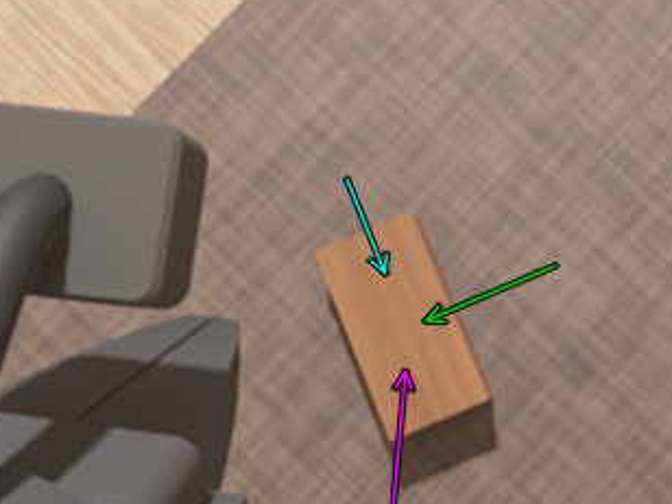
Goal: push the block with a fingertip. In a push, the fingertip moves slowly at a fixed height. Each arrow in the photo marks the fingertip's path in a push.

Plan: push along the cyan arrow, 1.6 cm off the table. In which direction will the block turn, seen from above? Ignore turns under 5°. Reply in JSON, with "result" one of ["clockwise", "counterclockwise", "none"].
{"result": "none"}
